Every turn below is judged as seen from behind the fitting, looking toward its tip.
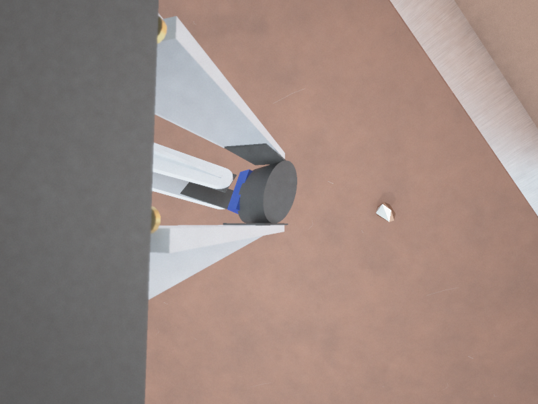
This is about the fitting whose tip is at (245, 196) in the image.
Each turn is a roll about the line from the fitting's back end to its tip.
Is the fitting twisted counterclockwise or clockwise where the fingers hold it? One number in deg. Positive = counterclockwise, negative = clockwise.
-19.5
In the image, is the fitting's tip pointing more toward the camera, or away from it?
Away
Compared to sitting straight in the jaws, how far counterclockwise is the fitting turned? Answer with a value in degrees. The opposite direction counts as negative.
-19.5
